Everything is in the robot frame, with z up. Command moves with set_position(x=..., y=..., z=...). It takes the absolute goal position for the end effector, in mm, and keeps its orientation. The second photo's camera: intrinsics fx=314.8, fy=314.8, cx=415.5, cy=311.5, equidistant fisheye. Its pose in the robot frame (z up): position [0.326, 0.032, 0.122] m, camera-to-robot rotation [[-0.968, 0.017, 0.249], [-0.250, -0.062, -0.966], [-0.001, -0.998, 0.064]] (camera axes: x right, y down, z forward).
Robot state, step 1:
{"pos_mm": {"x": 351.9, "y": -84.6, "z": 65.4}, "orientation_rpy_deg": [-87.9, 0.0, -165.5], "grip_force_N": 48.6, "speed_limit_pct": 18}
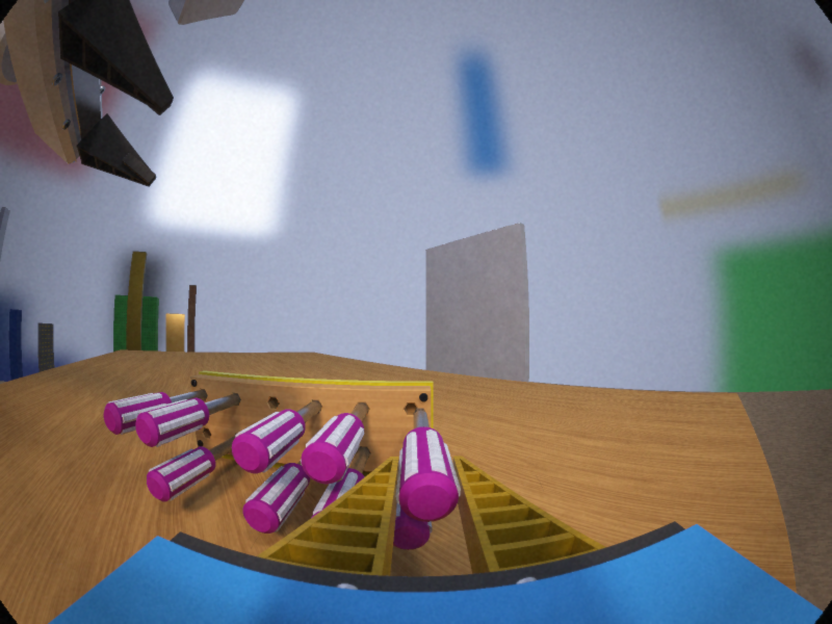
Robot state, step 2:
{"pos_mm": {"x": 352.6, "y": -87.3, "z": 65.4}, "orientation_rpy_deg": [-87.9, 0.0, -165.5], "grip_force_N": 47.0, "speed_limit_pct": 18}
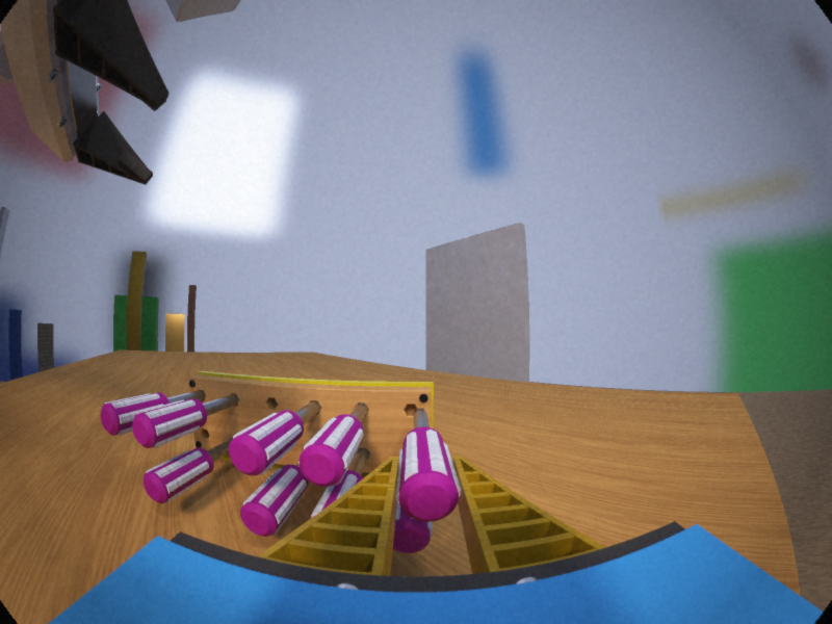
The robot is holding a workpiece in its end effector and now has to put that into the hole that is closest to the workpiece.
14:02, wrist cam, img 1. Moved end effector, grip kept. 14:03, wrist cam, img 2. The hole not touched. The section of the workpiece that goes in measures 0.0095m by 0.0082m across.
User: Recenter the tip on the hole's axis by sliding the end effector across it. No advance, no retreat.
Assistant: set_position(x=359.0, y=-85.7, z=63.9)
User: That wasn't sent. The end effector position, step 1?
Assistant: {"x": 351.9, "y": -84.6, "z": 65.4}
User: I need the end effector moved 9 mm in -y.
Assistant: set_position(x=352.6, y=-96.3, z=65.4)
